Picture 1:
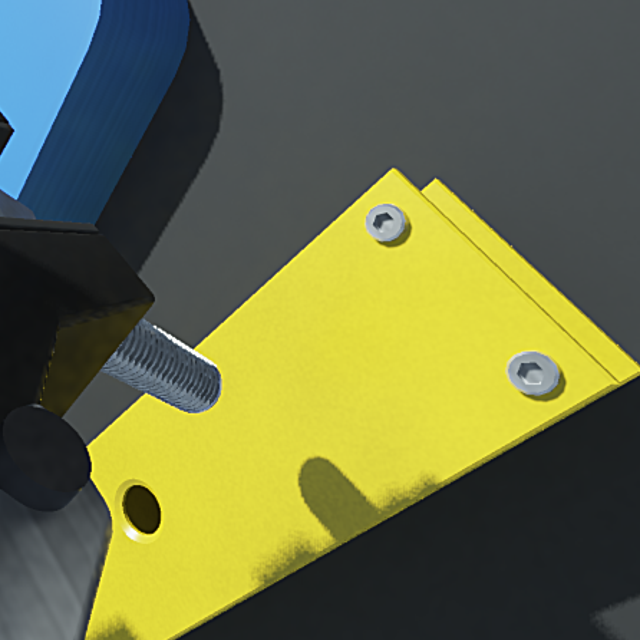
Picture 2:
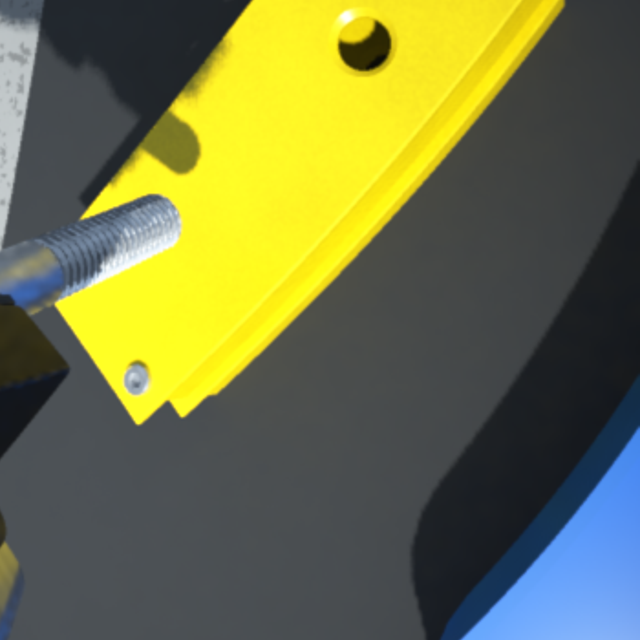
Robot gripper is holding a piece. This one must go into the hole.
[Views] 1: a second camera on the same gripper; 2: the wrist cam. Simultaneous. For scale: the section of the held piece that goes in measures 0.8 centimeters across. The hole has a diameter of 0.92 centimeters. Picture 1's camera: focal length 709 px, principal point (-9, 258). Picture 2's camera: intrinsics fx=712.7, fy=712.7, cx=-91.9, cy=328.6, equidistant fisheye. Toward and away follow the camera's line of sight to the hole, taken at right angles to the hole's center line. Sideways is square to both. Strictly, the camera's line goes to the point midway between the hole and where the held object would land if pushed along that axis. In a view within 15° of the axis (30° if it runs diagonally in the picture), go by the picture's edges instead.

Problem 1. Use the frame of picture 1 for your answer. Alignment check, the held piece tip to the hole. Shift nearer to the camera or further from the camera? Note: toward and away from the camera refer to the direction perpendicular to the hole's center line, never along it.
Further
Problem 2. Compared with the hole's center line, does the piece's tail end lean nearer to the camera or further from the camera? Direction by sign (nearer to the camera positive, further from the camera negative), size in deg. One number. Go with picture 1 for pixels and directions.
14
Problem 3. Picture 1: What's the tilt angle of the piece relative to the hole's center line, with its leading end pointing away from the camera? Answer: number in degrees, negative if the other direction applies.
14
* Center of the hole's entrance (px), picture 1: (138, 510)
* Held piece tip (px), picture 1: (196, 386)
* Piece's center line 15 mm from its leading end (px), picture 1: (141, 355)
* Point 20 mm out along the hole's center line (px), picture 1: (63, 535)
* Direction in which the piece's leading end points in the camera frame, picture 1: [0.65, 0.37, 0.66]
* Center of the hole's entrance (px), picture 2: (362, 41)
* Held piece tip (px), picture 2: (158, 220)
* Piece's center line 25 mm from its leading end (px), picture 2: (39, 272)
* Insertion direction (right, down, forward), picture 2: [0.77, 0.02, 0.64]
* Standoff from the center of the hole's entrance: 21.7 mm
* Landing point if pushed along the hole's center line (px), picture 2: (224, 239)
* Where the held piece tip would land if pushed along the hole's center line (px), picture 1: (276, 373)
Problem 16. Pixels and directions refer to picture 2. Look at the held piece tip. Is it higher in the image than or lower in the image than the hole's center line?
Lower
